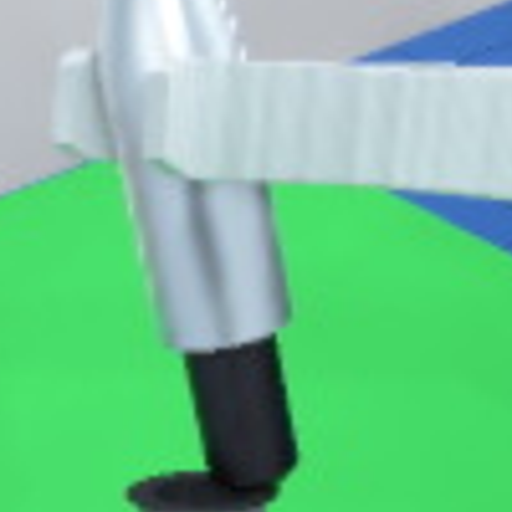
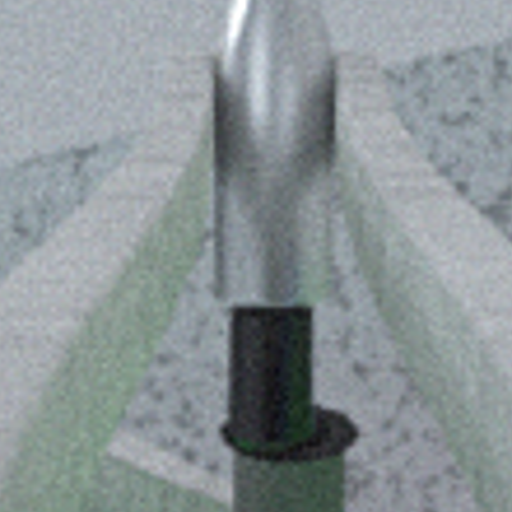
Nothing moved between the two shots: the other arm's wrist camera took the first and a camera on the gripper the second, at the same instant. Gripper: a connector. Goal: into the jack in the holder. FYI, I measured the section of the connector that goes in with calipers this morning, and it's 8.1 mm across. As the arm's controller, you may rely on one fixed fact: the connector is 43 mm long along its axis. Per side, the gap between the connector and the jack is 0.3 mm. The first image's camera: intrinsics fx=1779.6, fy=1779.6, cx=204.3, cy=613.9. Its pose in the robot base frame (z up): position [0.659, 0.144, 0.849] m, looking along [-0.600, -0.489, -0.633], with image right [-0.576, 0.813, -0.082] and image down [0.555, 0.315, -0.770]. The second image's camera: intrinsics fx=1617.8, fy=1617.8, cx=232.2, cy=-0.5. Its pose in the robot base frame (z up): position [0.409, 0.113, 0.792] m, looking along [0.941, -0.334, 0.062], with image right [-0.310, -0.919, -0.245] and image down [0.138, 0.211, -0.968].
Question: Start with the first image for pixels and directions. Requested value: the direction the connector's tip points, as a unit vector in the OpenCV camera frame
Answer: [0.20, 0.88, 0.43]
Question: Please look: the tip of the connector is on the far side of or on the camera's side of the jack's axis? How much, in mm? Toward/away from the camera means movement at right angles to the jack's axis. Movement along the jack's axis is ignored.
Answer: far side, 0.8 mm
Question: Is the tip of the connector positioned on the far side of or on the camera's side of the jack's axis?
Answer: far side
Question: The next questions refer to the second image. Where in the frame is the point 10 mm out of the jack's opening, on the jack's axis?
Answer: [289, 334]
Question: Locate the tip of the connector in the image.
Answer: [270, 445]
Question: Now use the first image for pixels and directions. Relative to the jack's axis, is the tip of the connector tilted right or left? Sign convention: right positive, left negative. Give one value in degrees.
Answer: 10
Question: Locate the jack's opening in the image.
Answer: [202, 491]
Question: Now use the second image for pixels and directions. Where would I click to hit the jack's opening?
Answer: [289, 431]
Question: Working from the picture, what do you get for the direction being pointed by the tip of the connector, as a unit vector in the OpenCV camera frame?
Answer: [-0.01, 1.00, -0.02]
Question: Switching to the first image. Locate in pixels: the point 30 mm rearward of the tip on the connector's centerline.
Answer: [186, 136]
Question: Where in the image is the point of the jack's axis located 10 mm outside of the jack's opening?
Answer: [199, 378]
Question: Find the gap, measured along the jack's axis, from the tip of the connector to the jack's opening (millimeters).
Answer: 0.7 mm
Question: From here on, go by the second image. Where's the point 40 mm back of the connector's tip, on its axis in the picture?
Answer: [275, 21]
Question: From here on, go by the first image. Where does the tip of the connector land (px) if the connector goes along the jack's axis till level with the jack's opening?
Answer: [256, 487]
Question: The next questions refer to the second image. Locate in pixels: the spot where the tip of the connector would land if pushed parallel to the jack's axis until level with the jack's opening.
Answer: [270, 452]
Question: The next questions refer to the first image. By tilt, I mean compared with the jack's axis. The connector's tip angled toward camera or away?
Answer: away
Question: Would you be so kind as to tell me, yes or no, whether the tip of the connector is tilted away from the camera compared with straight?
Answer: Yes
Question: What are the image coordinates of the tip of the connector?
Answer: [256, 480]
